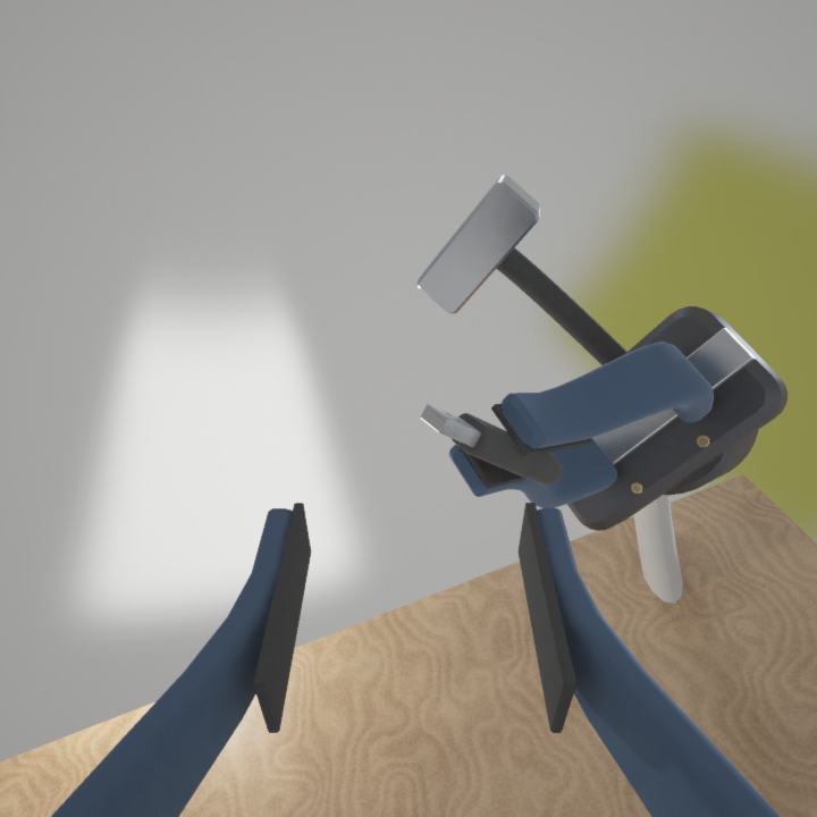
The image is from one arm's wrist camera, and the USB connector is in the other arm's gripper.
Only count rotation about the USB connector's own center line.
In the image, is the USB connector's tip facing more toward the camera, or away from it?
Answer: Toward

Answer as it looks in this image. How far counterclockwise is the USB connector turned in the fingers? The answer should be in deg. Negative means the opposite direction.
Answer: 29

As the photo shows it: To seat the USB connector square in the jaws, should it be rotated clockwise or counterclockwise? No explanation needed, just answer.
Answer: Clockwise
